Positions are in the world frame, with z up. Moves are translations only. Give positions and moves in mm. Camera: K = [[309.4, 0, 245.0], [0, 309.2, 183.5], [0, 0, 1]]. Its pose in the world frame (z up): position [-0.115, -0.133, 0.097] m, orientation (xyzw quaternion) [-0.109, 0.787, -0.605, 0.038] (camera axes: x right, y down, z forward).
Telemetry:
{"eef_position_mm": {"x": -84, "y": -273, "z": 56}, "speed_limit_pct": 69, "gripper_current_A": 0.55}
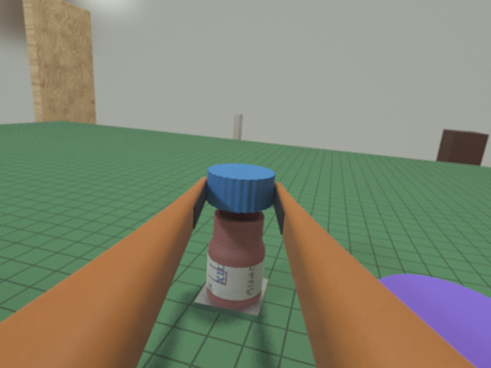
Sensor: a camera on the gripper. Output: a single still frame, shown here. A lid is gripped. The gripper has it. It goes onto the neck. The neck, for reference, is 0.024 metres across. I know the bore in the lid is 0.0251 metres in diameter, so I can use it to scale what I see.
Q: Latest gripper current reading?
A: 0.55 A

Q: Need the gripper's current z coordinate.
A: 56
